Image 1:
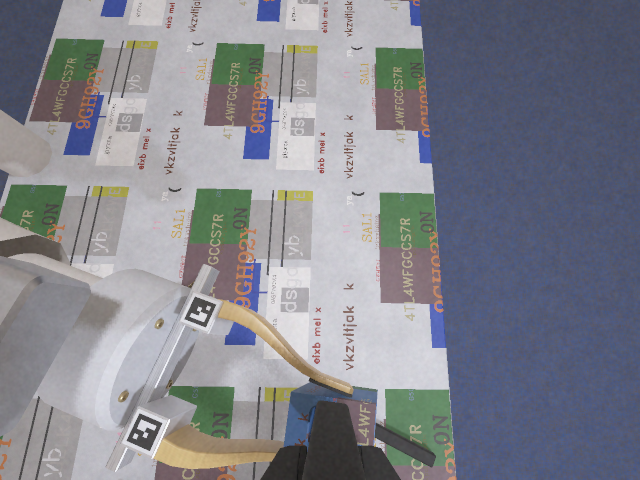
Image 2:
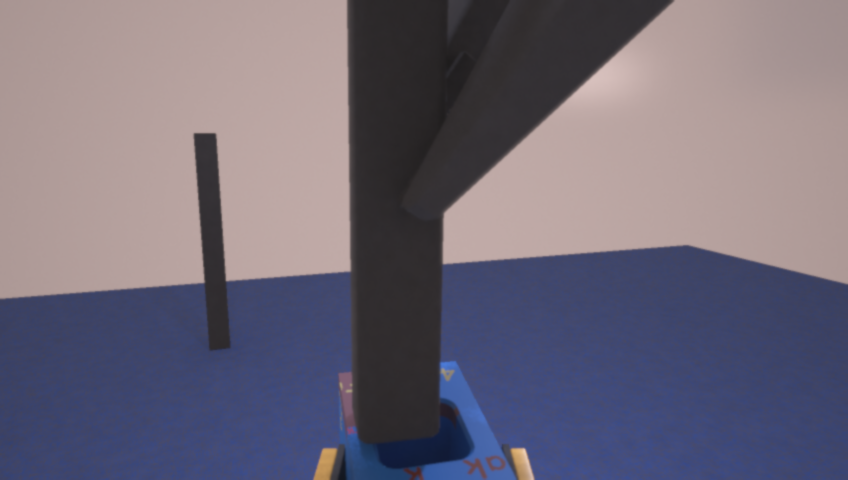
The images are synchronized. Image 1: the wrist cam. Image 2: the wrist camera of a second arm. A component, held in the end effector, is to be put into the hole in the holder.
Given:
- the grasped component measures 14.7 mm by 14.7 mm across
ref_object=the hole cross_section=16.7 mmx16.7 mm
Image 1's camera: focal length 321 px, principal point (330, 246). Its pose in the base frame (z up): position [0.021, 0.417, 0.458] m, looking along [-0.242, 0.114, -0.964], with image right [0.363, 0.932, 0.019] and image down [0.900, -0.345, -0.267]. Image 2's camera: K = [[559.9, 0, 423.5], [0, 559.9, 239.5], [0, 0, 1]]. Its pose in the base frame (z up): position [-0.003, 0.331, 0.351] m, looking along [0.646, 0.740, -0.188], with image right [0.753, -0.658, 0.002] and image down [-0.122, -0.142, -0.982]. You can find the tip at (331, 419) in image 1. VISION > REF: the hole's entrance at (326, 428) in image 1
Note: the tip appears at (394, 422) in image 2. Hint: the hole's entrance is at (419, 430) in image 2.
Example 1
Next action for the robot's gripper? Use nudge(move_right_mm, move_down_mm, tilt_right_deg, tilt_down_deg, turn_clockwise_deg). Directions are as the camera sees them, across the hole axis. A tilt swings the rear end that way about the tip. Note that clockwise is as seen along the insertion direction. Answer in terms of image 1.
nudge(-2.1, 4.3, -9, -2, -1)
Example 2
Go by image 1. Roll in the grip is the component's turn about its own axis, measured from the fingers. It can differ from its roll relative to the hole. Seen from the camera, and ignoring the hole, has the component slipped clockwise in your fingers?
Yes
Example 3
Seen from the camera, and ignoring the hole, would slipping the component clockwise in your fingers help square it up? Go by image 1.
No
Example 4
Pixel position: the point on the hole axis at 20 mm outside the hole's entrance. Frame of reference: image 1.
(318, 441)
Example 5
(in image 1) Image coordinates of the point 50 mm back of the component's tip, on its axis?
(331, 461)
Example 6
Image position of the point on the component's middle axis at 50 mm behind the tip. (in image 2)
(395, 152)
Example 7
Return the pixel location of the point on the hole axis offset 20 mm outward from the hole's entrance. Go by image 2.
(422, 336)
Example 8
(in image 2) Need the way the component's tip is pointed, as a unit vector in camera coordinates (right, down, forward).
[-0.01, 0.98, 0.20]
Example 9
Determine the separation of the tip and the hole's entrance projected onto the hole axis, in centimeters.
0.12 cm
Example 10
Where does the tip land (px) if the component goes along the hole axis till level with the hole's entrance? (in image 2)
(393, 427)
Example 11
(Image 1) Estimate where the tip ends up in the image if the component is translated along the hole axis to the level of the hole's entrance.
(331, 418)
